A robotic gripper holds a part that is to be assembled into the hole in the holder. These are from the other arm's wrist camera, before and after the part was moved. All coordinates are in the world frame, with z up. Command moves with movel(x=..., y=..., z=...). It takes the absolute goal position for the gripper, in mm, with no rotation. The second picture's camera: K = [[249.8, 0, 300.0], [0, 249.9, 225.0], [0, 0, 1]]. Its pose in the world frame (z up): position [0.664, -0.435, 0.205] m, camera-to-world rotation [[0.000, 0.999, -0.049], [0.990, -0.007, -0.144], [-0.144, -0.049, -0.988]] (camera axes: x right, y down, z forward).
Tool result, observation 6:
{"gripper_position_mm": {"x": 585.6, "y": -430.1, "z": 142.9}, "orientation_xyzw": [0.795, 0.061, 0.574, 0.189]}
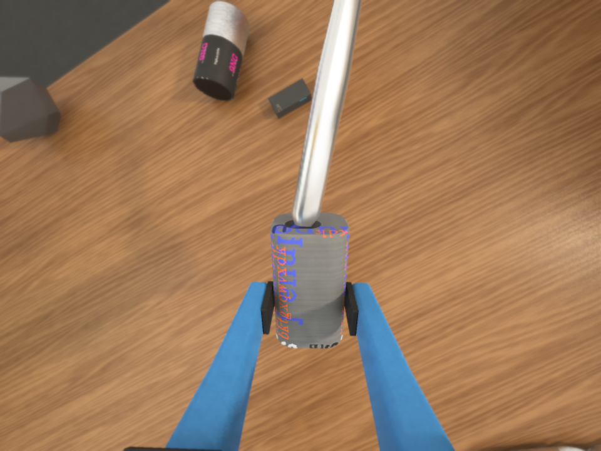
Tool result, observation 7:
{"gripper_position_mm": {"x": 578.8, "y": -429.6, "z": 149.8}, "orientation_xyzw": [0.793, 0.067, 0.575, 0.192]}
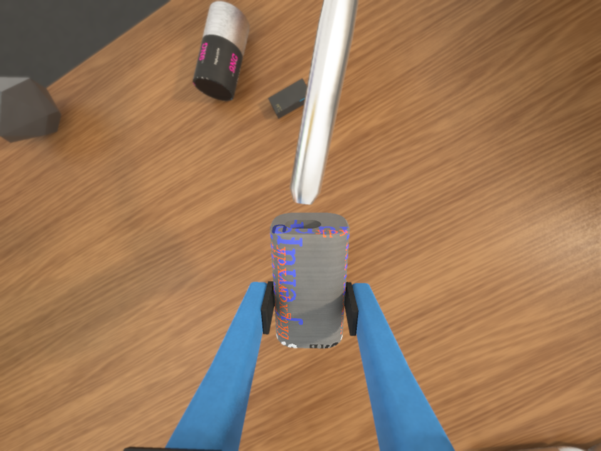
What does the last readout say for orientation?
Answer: [0.793, 0.067, 0.575, 0.192]
